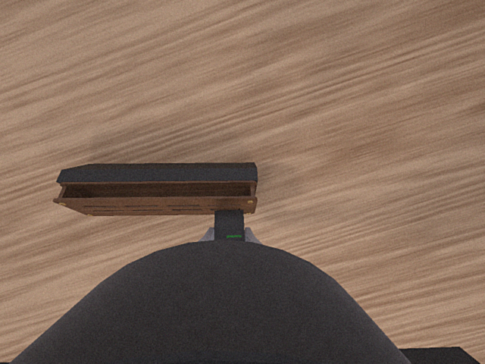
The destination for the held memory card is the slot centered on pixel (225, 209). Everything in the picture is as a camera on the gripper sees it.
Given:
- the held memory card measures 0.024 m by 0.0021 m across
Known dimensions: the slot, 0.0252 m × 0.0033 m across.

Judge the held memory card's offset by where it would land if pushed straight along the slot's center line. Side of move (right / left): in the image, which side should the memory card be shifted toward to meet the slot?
Left
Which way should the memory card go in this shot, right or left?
It should go left.
